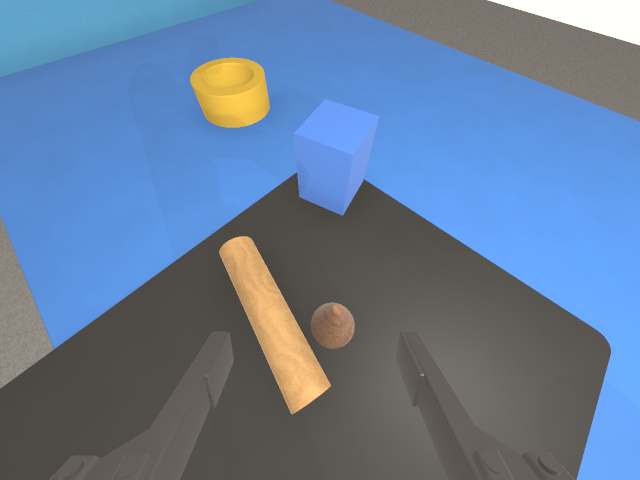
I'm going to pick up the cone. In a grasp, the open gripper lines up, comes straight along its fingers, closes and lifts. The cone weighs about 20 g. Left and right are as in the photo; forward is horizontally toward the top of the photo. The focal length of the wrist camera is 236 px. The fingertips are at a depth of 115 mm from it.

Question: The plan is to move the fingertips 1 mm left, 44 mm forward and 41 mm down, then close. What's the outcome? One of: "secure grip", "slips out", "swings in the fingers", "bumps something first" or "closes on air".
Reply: closes on air
